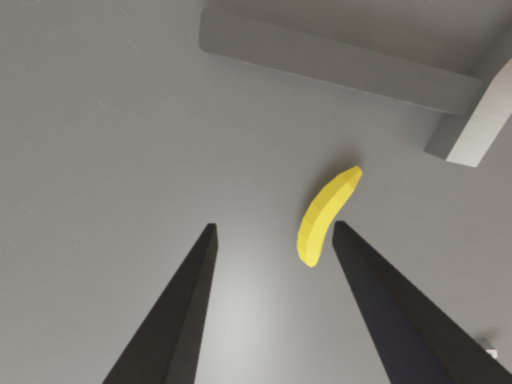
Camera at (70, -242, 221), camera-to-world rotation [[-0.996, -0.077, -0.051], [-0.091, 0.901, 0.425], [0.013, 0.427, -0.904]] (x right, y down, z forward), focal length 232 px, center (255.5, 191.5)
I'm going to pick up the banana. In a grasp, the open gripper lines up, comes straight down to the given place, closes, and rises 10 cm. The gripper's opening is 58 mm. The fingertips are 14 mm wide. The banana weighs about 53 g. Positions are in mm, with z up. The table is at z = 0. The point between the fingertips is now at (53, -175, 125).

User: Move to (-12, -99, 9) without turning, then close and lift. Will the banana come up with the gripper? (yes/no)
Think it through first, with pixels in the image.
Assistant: Open fingertips: (289, 231) and (341, 230)
Their height above the table: 9 mm
Way in: clear.
The fingers overlap it by 17 mm from their tips.
Width at the pads: 30 mm
Once gripped, the pads press on it about 5° from head-on.
Weight: about 53 g
Center of mass: (320, 221), 17 mm horizontally from the middle of where it's gripped
The pads can hold that.
Answer: yes

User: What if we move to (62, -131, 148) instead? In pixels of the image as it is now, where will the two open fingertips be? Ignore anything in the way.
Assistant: (190, 334) and (308, 331)

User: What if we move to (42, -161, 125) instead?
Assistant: (238, 256) and (347, 254)
